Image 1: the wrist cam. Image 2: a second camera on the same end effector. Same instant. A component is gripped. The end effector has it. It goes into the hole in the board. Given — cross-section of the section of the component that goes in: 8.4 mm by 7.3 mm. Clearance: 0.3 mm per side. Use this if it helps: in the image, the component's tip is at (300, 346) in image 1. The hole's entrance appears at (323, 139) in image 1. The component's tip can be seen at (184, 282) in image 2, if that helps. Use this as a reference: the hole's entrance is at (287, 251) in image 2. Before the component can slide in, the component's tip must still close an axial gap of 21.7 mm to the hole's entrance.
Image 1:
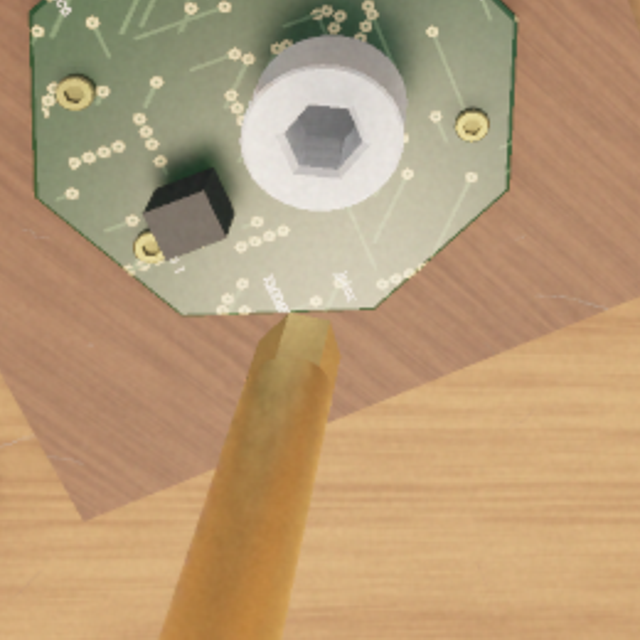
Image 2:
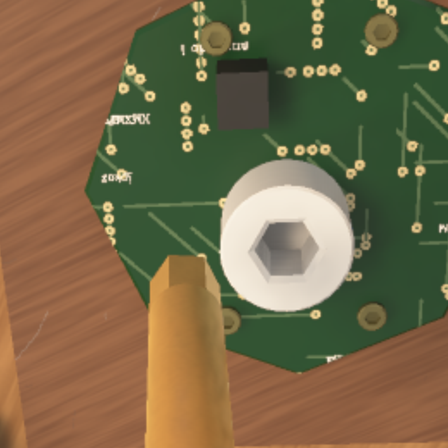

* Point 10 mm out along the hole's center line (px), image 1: (314, 175)
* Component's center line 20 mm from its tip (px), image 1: (271, 455)
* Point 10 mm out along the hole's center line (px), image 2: (288, 280)
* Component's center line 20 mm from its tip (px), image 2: (187, 357)
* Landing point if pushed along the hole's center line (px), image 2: (191, 217)
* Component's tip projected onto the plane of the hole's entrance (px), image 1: (320, 248)
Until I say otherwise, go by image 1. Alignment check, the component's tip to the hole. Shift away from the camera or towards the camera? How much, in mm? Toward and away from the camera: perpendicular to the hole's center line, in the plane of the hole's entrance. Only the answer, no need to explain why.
13.8 mm towards
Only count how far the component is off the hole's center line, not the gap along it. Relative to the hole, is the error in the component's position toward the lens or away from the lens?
Away from the lens
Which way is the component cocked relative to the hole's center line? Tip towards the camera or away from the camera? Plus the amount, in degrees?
3 degrees away
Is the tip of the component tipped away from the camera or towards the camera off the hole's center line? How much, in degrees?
3 degrees away
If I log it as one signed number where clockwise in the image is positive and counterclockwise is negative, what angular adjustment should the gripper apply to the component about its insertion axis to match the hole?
-6°
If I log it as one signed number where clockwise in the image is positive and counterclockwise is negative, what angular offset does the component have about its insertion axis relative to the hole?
6°
